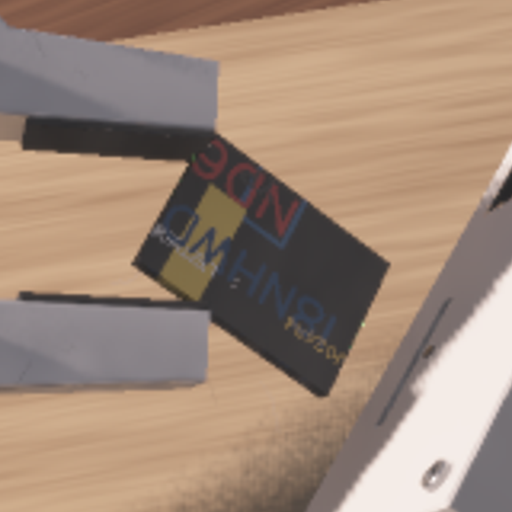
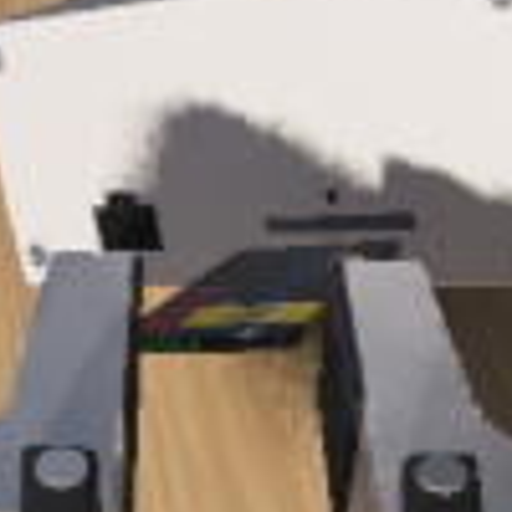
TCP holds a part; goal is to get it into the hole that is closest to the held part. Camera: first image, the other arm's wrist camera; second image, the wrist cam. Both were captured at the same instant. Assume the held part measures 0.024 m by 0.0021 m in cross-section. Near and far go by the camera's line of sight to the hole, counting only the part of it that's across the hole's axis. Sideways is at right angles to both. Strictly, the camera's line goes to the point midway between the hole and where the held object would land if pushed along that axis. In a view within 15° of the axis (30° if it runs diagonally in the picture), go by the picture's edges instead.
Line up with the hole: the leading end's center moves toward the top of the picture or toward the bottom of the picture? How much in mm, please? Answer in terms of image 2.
1.5 mm up
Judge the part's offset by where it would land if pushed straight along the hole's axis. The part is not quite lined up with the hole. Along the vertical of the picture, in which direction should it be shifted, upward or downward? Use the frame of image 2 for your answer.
Upward
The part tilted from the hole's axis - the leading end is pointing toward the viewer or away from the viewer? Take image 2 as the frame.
away
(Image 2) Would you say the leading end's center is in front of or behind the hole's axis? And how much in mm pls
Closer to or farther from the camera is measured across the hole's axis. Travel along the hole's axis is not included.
1.0 mm in front
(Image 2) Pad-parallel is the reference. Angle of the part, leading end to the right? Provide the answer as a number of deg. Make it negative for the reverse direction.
30.9
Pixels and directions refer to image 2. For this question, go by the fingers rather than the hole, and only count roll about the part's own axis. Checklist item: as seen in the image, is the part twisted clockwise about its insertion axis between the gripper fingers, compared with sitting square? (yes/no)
No
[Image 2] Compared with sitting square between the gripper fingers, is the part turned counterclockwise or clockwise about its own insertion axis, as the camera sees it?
Counterclockwise
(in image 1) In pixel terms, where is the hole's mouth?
(414, 360)
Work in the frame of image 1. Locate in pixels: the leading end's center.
(357, 330)
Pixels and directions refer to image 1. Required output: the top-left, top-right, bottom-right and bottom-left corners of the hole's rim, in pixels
(444, 301), (453, 296), (382, 423), (373, 428)
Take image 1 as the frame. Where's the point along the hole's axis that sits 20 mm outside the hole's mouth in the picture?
(306, 272)
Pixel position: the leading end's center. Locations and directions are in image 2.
(317, 251)
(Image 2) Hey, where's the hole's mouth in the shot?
(337, 223)
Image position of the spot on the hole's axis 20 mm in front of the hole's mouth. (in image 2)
(264, 274)
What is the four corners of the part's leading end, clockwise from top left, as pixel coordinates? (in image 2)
(239, 249), (397, 238), (400, 253), (242, 264)
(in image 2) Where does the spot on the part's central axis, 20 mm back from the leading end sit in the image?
(246, 306)
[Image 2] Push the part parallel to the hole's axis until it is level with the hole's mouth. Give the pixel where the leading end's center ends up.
(349, 229)
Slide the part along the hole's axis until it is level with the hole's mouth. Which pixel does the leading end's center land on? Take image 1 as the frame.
(406, 371)
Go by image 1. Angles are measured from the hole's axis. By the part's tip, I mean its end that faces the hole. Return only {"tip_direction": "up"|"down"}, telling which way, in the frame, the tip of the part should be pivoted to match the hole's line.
{"tip_direction": "down"}
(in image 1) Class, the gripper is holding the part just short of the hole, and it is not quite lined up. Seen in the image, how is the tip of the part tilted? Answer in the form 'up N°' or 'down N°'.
up 2.8°
